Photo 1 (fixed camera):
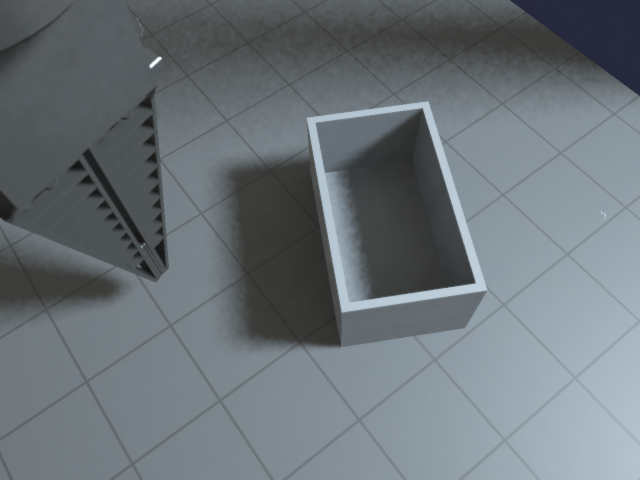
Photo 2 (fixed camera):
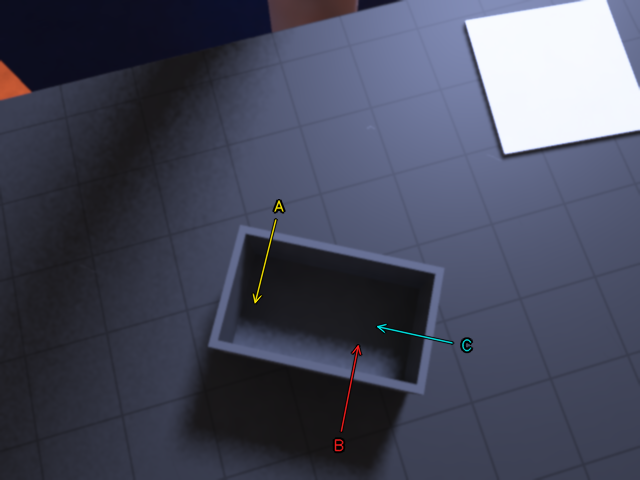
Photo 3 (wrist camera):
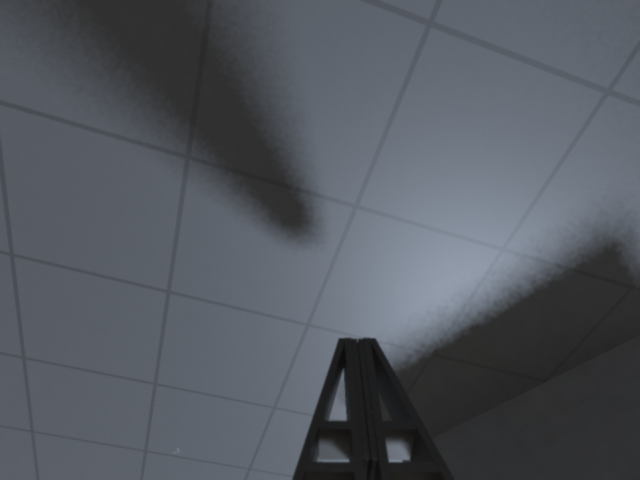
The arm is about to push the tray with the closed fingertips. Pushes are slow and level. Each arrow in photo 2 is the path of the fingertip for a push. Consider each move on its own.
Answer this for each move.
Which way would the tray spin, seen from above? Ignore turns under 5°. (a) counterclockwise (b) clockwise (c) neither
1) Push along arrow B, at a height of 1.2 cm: a
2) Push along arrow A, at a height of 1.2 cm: a
